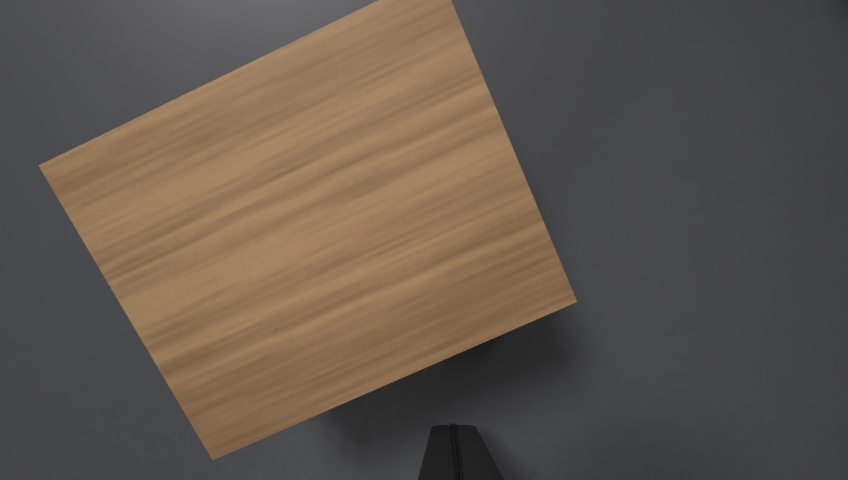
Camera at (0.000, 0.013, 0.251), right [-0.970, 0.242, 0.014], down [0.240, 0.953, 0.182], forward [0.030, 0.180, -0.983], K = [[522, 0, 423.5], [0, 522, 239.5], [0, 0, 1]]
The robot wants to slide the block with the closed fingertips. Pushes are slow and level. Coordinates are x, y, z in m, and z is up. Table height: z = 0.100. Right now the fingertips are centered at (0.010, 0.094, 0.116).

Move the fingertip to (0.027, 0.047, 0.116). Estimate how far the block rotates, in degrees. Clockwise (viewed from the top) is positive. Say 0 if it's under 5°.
15
